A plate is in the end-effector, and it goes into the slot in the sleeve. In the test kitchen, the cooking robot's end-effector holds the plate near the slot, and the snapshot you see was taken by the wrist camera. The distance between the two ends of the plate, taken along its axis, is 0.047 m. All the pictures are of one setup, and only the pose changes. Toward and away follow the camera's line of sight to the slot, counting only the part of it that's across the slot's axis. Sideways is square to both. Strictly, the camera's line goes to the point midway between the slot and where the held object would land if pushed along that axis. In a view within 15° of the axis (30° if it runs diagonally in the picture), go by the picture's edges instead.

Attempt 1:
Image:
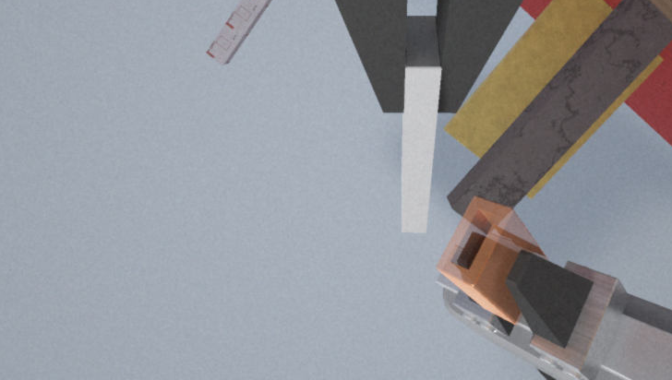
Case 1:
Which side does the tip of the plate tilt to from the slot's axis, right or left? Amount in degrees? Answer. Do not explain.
left, 28.2°

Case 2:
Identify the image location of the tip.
(413, 204)

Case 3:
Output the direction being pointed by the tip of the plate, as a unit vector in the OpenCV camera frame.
[0.02, 0.69, 0.72]

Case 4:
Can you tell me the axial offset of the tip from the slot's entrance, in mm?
24.0 mm

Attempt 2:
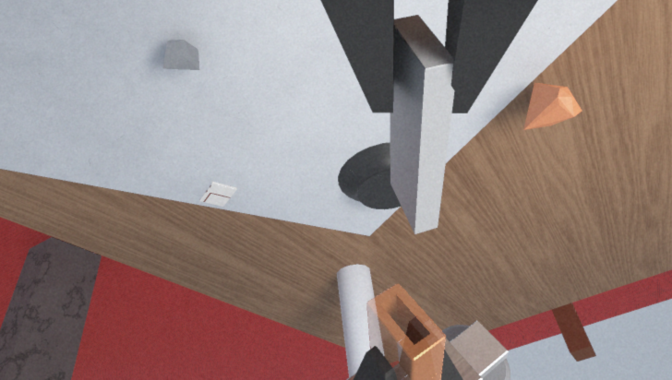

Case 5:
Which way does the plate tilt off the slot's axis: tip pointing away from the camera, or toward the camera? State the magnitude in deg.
away, 8.5°

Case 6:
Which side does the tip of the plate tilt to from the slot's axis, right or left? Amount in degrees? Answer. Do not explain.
left, 0.9°

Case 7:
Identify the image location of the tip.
(412, 204)

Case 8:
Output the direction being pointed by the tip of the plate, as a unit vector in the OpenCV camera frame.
[0.02, 0.69, 0.72]

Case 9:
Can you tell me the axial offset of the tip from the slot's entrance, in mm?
47.8 mm

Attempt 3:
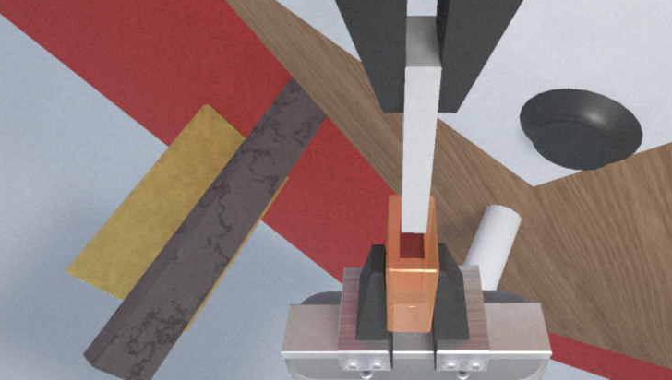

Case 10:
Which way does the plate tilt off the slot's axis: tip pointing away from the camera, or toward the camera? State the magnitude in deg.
0.0°

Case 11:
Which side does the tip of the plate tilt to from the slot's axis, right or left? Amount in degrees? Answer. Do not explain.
0.0°

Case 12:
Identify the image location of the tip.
(413, 204)

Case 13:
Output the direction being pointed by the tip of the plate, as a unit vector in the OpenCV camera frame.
[0.02, 0.69, 0.72]

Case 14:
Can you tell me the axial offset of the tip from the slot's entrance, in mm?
10.9 mm

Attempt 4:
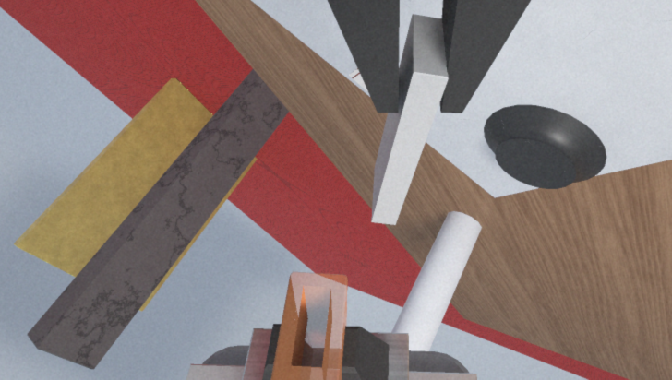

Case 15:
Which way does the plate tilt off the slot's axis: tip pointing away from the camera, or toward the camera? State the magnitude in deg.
away, 2.6°

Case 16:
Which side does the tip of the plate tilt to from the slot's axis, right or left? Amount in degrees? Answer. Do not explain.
left, 5.6°

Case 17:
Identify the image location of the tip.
(384, 195)

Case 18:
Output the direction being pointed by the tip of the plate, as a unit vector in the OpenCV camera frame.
[-0.16, 0.63, 0.76]

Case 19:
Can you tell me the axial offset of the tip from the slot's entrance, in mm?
6.0 mm
